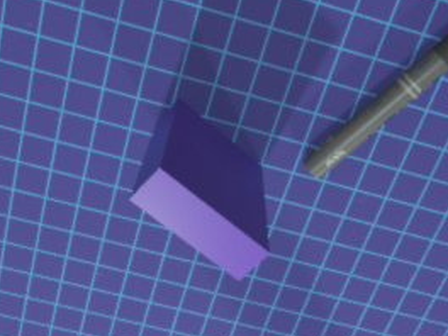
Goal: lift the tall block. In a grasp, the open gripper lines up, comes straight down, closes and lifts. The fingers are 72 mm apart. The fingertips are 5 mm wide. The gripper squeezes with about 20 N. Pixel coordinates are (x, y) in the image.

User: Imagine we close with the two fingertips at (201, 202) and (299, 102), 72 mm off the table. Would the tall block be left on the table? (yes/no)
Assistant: yes
